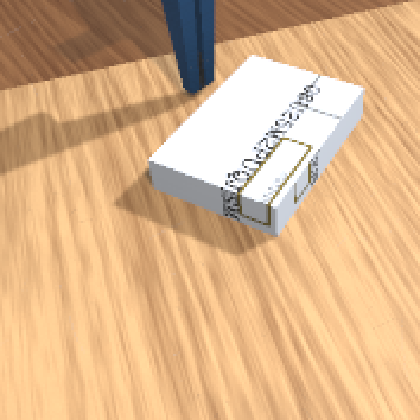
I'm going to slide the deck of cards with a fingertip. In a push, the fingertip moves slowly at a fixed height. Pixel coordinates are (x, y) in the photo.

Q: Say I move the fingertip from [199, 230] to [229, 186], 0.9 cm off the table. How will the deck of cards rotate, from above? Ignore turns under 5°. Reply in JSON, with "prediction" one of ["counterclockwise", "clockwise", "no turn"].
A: {"prediction": "no turn"}
